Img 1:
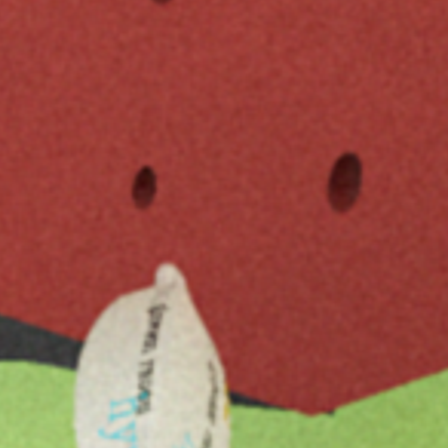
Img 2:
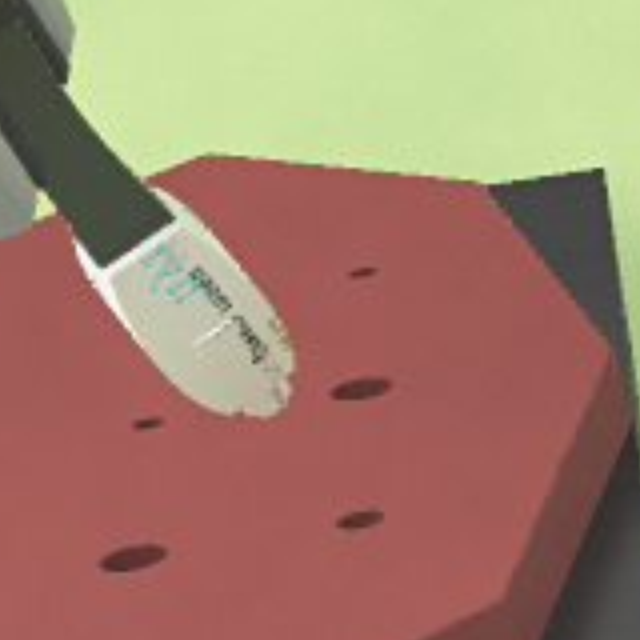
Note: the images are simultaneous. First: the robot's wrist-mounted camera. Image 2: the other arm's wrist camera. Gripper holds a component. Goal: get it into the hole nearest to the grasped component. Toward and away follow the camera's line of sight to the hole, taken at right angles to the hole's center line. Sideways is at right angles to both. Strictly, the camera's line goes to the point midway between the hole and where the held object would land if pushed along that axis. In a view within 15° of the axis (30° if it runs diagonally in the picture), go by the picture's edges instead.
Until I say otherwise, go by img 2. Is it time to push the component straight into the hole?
Not yet. Swing the component's tail end 7° right and 18° to the far side, pivoting on its tip. Roll it 29° clockwise, as seen from its tail end. Shift the component 3.1 mm right and 1.8 mm to the far side. Then slide it straight in.

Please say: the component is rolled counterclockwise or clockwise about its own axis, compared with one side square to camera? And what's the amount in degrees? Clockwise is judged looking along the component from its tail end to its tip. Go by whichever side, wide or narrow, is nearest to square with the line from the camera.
Unclear from this view: probably between 20° clockwise and 9° counterclockwise. A closer look or another angle would help.
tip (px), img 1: [174, 279]
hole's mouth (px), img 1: [144, 187]
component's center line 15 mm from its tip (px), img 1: [159, 368]
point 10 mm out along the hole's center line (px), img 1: [170, 239]
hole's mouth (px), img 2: [360, 519]
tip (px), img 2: [274, 406]
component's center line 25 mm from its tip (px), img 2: [171, 282]
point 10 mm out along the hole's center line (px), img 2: [332, 456]
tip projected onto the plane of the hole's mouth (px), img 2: [337, 542]
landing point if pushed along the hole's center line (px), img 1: [119, 167]

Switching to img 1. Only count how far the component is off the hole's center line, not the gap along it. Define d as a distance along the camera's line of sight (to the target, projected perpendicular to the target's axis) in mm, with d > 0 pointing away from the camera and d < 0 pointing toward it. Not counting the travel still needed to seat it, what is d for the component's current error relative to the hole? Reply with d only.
-3.4

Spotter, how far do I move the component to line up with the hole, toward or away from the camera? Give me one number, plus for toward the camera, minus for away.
-3.4 mm
